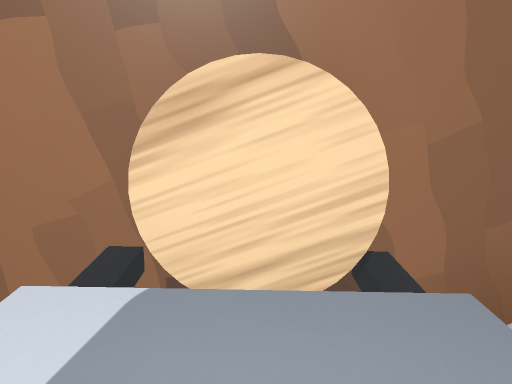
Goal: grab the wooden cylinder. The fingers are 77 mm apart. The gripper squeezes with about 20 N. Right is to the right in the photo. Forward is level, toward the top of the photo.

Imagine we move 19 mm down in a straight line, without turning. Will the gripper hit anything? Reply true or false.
false
